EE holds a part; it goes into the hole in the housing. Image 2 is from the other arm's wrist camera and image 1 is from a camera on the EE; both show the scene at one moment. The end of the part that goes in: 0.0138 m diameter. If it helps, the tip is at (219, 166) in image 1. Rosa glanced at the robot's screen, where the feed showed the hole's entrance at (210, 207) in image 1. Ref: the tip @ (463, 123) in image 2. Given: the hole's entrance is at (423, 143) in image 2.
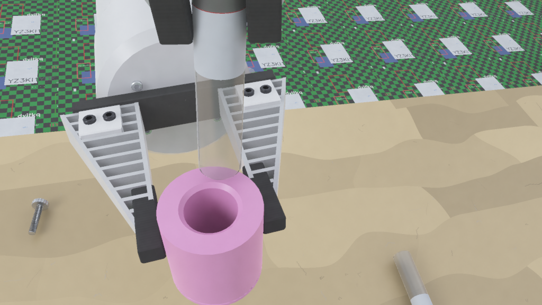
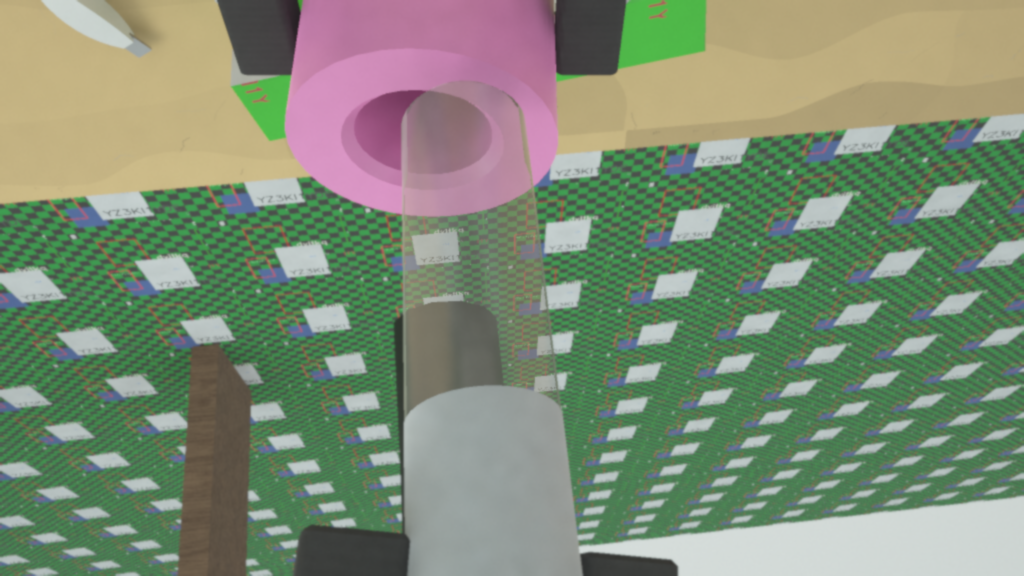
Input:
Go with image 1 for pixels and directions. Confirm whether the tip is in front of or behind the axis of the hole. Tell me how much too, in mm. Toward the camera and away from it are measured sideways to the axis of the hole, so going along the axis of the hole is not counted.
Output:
11.6 mm behind
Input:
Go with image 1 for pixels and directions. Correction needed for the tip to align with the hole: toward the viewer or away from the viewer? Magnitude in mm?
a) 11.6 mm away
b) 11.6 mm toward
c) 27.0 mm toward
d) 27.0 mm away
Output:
b
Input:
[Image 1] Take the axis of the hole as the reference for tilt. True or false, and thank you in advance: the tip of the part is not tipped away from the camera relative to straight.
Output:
True
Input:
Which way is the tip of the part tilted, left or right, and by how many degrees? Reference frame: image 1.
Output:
Left, 4 degrees
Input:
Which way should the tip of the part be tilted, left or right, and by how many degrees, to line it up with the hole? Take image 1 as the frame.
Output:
Right, 4 degrees
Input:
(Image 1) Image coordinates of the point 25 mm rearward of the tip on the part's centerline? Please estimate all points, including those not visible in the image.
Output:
(219, 103)
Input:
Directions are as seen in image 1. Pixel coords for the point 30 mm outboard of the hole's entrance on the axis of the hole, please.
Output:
(203, 142)
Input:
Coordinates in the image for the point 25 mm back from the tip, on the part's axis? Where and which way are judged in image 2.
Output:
(476, 309)
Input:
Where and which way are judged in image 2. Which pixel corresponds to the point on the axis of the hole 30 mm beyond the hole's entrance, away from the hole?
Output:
(410, 365)
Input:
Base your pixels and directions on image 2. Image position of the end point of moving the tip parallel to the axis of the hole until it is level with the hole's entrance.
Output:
(464, 85)
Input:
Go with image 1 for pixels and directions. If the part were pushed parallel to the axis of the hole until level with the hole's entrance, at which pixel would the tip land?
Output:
(220, 177)
